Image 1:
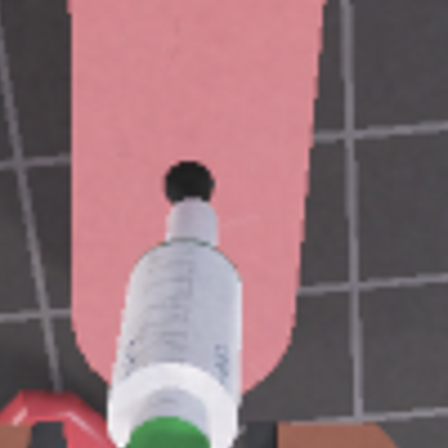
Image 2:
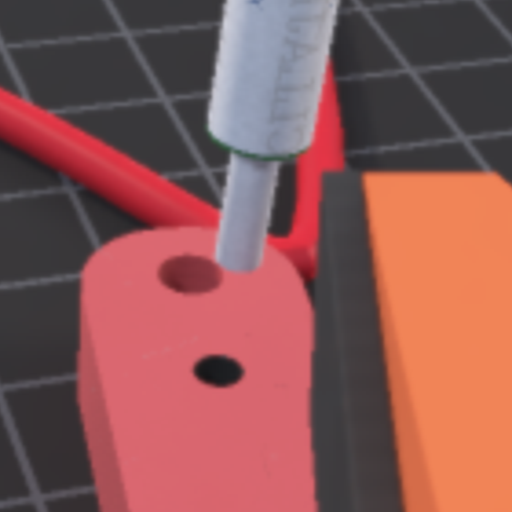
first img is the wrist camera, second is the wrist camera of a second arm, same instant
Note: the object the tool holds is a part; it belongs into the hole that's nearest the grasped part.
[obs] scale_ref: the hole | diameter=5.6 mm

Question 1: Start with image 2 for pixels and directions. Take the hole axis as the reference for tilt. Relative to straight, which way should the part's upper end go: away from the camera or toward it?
Its upper end should go toward the camera.
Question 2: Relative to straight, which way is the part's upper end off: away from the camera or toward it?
Its upper end is off away from the camera.
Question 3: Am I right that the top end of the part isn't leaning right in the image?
No
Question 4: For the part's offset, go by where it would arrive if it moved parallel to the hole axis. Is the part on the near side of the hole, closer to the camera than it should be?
Yes
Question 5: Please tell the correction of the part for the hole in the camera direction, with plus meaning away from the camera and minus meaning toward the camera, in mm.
+3.0 mm
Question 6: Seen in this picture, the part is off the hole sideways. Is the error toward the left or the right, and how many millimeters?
Toward the right, 1.0 mm
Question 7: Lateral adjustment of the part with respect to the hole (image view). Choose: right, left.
Left
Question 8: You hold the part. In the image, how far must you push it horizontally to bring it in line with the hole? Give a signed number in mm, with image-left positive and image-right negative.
+1.0 mm
